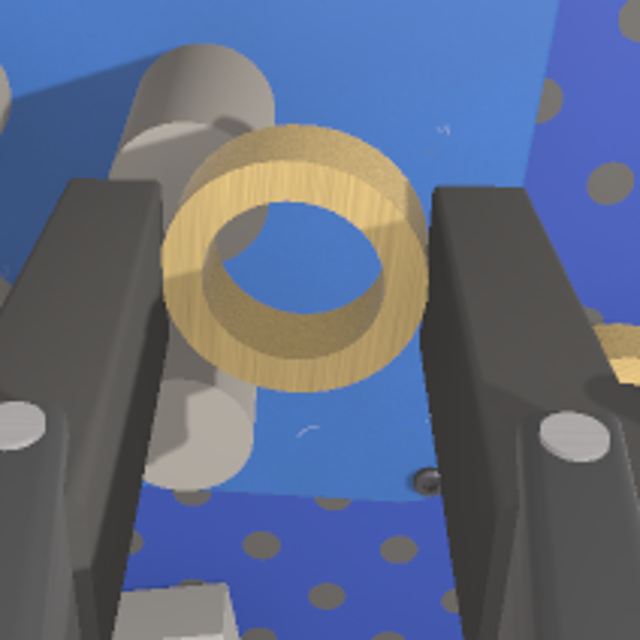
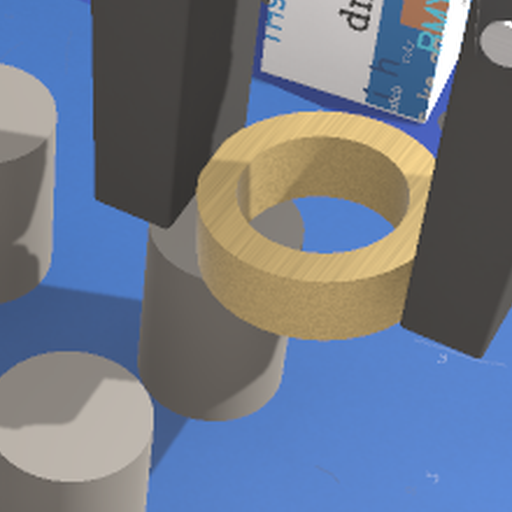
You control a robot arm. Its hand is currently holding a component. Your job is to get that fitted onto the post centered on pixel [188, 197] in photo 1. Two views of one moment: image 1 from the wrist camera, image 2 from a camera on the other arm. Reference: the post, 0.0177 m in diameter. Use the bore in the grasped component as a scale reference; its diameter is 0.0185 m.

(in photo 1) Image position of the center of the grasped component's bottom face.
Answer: (301, 240)
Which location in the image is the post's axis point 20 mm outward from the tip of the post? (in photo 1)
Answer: (169, 294)
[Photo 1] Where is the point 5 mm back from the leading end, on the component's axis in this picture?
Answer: (296, 264)
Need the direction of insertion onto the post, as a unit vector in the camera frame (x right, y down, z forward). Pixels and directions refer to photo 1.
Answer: [0.01, -0.54, 0.84]
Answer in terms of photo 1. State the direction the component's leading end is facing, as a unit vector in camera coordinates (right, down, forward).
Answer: [0.10, -0.53, 0.84]
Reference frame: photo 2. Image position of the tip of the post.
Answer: (226, 225)
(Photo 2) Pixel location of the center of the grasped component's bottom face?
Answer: (320, 253)
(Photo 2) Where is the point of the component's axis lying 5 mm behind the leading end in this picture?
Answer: (321, 220)
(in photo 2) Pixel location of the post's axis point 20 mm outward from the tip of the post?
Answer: (242, 94)
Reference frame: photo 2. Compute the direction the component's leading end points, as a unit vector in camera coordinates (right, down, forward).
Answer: [0.03, 0.69, 0.72]
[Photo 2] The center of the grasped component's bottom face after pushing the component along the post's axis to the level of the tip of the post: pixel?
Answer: (315, 281)
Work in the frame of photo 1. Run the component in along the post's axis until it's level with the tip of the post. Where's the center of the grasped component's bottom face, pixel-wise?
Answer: (301, 221)
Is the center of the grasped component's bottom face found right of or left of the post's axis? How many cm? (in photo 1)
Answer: Right, 1.26 cm
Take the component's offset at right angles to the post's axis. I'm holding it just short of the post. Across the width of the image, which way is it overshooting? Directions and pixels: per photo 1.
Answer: To the right.
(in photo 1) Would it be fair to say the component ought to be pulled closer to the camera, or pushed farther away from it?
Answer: pulled
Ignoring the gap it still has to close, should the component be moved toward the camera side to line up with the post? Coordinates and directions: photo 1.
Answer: Yes
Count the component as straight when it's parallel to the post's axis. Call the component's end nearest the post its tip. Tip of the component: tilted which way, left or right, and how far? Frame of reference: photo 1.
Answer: 5° to the right
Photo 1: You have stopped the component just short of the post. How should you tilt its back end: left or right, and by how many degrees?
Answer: Right, 5°
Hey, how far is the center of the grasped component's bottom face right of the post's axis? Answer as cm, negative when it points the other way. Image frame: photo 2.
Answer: 1.08
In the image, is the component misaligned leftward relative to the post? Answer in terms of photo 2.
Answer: No
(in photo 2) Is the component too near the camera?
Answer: Yes
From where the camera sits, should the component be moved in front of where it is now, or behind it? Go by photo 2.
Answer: behind
